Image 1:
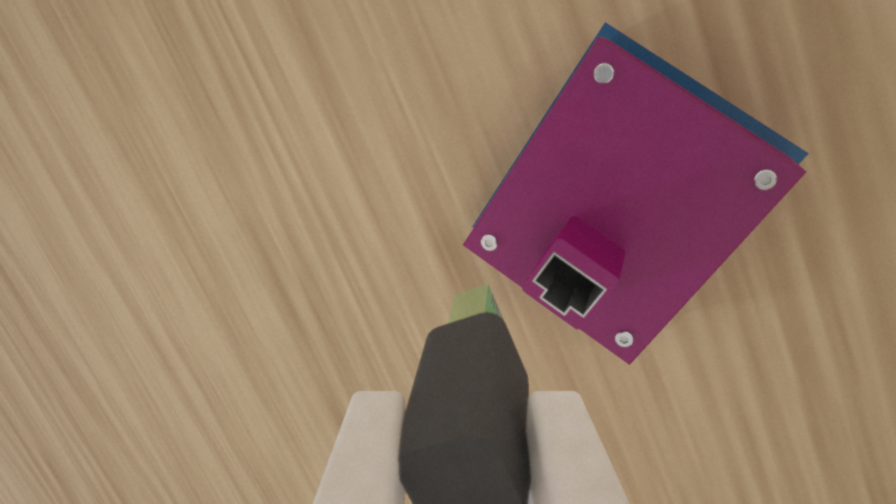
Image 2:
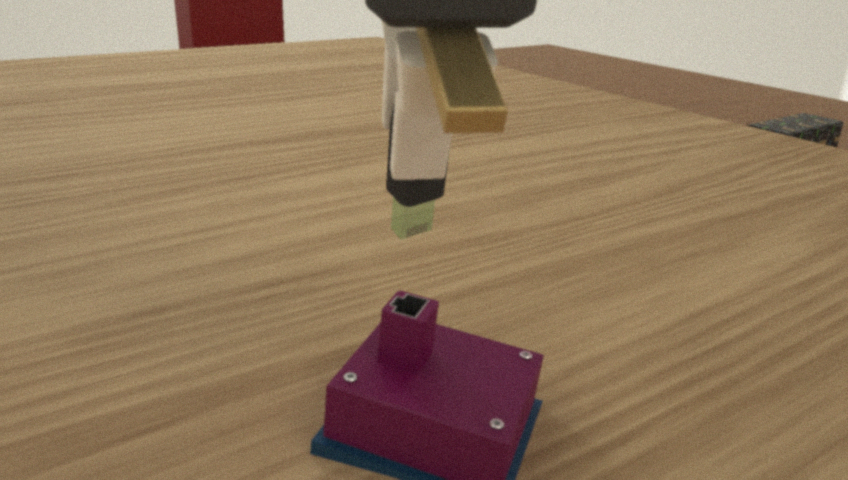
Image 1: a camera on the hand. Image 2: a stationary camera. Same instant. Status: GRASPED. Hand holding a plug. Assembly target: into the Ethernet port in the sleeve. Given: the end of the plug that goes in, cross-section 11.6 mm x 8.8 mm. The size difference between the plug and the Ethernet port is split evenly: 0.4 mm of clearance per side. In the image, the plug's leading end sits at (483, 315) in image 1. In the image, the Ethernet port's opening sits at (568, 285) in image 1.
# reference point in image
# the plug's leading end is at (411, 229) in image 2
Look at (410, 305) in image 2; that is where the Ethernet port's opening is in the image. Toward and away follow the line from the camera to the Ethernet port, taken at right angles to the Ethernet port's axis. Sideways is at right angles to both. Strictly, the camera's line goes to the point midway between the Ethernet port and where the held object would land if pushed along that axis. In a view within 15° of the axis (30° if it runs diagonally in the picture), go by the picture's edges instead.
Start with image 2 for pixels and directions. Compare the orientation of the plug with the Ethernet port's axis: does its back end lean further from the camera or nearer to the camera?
Nearer
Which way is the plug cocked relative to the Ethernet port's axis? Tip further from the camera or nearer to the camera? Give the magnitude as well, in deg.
14 deg further
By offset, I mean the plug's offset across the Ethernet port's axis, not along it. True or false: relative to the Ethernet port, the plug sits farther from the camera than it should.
True
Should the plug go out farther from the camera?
No
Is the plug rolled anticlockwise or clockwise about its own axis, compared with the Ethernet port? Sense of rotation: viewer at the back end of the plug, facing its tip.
Clockwise
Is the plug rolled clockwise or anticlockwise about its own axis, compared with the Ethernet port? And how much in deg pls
37 deg clockwise
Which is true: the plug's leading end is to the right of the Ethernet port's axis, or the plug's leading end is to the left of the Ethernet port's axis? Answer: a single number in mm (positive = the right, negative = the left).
-2.7
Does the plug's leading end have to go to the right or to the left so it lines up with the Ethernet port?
Right
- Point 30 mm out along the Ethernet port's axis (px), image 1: (540, 347)
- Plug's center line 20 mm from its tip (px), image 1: (475, 376)
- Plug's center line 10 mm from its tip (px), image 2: (413, 205)
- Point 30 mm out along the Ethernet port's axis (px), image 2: (420, 220)
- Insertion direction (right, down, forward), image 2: [-0.11, 0.90, 0.42]
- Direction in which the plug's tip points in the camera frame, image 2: [-0.08, 0.78, 0.63]
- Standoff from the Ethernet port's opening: 21.1 mm
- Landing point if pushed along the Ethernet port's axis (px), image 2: (404, 286)
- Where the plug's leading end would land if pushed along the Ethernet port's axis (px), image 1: (510, 277)
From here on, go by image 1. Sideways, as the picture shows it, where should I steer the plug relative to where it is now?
Further right
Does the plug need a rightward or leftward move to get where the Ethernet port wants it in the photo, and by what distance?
Rightward, 11.3 mm
